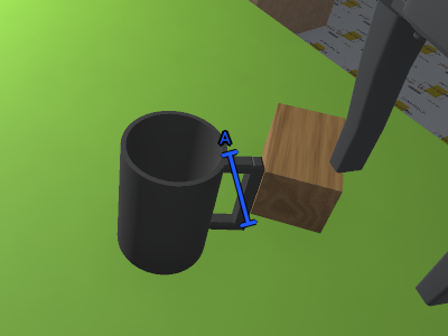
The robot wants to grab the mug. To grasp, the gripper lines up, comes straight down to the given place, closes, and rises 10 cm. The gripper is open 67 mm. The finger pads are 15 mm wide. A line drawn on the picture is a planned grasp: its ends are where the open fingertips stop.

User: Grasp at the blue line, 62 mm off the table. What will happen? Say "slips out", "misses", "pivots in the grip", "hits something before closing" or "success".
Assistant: success
